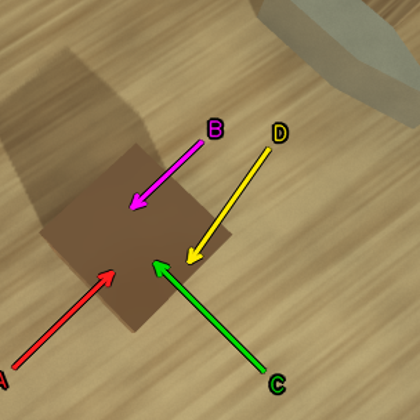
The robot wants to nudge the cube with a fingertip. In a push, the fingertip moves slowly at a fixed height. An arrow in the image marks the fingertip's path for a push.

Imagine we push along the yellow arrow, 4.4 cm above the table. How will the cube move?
It slides, and turns clockwise by about 30° (seen from above).
